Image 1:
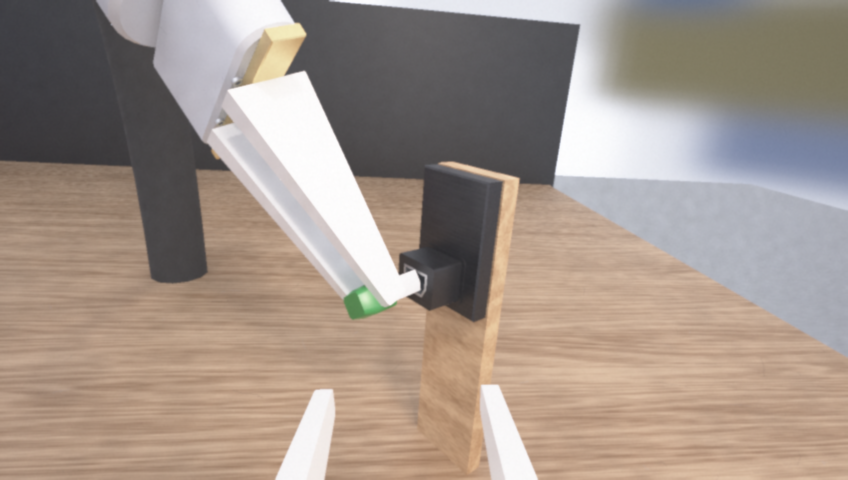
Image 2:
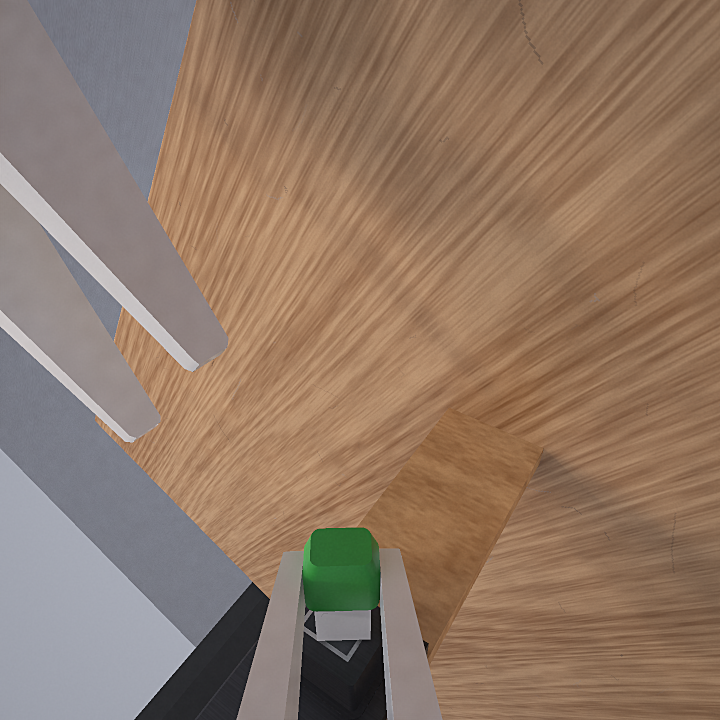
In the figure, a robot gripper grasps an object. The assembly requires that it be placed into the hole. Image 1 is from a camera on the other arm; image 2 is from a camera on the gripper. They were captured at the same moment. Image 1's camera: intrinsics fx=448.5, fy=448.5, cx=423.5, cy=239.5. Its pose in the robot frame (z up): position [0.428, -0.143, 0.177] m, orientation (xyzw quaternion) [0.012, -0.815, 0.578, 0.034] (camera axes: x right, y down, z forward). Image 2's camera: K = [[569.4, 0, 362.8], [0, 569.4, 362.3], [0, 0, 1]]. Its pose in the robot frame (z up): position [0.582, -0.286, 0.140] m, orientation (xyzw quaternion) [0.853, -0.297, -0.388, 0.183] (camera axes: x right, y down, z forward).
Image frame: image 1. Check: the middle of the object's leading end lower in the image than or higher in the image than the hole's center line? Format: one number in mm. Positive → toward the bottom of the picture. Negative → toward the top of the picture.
0.2
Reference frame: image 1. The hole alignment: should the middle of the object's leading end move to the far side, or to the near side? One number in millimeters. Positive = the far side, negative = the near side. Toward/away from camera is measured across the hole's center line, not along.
-2.5
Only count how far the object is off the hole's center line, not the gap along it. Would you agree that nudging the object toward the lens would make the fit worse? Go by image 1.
No
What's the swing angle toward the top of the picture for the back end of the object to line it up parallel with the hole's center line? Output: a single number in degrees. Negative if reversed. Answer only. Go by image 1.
5.0
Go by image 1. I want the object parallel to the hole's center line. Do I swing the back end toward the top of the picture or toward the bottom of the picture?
Up
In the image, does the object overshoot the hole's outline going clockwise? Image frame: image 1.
No.
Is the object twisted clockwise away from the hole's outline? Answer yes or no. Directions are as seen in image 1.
No
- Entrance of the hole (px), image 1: (414, 281)
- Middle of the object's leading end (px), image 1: (411, 282)
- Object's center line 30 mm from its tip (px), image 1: (363, 302)
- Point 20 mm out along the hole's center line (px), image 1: (382, 290)
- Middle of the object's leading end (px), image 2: (343, 623)
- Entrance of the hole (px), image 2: (335, 624)
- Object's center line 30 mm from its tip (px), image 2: (341, 559)
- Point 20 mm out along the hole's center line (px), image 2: (332, 590)
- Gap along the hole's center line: 0.6 mm
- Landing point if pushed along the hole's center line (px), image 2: (343, 624)
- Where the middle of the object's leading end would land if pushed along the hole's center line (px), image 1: (412, 282)
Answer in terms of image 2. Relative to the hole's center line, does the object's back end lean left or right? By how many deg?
Right, 1.0°
